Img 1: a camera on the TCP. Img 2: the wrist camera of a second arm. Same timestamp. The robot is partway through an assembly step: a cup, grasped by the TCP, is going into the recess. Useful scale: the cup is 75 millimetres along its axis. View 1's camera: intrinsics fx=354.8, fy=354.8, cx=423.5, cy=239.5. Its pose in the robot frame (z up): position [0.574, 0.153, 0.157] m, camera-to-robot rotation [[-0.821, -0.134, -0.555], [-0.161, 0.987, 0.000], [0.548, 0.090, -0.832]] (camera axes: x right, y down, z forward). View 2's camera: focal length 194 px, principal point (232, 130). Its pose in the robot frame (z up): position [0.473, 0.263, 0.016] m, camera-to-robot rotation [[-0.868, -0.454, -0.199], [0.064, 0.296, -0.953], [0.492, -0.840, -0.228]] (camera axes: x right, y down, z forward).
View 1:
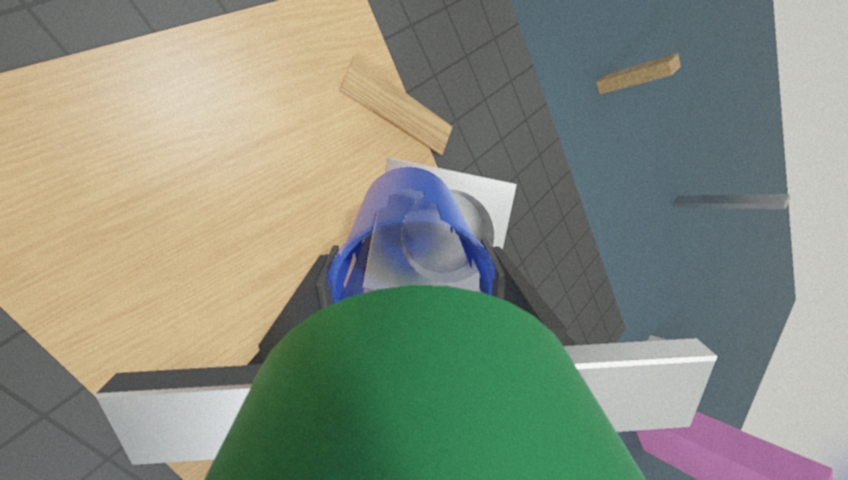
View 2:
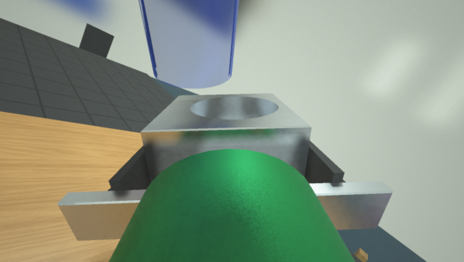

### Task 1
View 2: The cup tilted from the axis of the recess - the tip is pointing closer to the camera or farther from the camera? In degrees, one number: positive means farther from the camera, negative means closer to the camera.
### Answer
+18
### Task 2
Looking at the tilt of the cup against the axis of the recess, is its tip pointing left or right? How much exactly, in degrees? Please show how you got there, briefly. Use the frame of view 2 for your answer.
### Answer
Tip at (194, 70)
30 mm back along its center line: (191, 12)
If it were straight, that would be at (188, 12)
The difference has a component of 3.7 px right
At about 1.97 px/mm, that's 3.7 / 1.97 = 1.9 mm
Its rear end leans asin(1.9 / 30) = 4° that way, so its tip points left
Final answer: Left, 4 deg
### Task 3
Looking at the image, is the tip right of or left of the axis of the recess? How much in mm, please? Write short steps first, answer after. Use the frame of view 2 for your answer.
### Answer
Tip at (194, 70), recess at (234, 105)
Gap along the axis ≈ 19.6 mm
Pushed straight in, it lands at (196, 103)
Its miss has a component of 37.2 px left
Scale that way ≈ 1.64 px/mm
Offset = 37.2 / 1.64 = 22.7 mm
Final answer: Left, 22.7 mm
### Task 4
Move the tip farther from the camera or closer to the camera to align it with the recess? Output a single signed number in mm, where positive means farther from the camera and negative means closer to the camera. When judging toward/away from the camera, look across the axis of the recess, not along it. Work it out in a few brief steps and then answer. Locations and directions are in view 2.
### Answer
Tip at (194, 70), recess at (234, 105)
Gap along the axis ≈ 19.6 mm
Pushed straight in, it lands at (196, 103)
Its miss has a component of 4.0 px farther from the camera
Scale that way ≈ 0.4 px/mm
Offset = 4.0 / 0.4 = 10.0 mm
Final answer: -10.0
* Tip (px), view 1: (408, 213)
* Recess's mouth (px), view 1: (447, 236)
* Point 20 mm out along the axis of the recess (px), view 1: (452, 239)
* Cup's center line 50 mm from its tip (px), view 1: (411, 259)
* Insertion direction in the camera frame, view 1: [-0.04, -0.09, 1.00]
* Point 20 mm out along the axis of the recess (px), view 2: (233, 70)
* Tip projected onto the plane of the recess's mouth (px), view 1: (409, 212)
